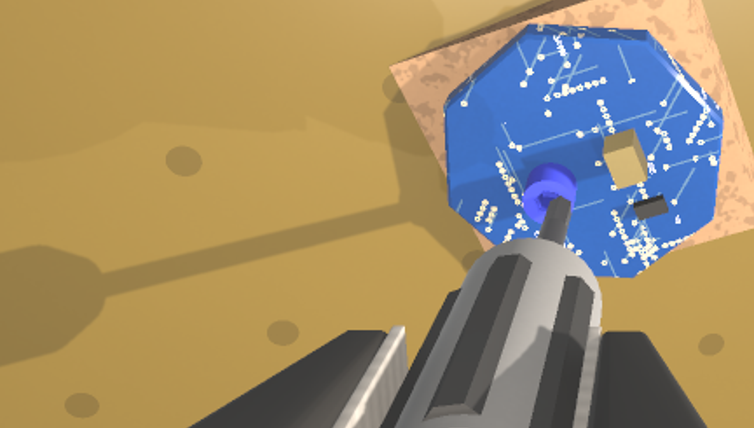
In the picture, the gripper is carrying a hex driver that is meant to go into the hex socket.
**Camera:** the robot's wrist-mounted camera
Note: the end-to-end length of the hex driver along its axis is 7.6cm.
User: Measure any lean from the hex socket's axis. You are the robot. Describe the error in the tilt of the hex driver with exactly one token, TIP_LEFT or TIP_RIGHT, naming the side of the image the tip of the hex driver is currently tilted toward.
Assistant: TIP_RIGHT
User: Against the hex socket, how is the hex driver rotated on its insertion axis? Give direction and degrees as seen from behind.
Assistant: Clockwise 19.2°
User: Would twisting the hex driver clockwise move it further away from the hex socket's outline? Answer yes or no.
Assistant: Yes
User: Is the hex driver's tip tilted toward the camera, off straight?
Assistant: No.
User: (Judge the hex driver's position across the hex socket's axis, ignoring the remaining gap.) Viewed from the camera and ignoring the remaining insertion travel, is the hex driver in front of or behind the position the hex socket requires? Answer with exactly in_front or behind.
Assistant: in_front
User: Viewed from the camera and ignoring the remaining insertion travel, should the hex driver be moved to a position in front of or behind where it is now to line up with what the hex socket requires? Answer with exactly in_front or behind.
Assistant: behind
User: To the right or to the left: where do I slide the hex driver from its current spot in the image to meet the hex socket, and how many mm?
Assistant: To the left, 2.1 mm
